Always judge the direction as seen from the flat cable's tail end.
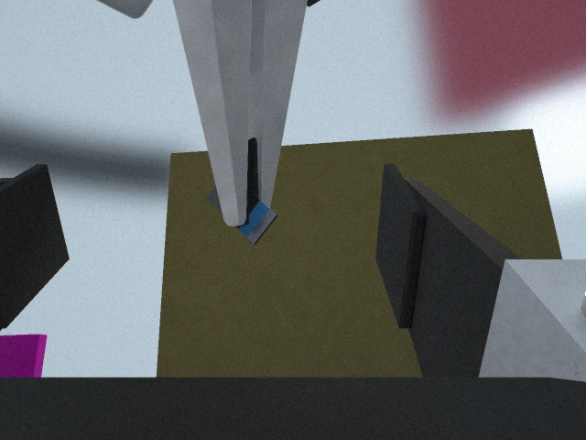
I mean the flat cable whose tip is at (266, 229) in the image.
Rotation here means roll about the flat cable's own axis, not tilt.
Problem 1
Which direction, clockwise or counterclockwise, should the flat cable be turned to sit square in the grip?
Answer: clockwise
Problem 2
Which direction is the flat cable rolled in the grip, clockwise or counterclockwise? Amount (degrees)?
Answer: counterclockwise, 15.7 deg
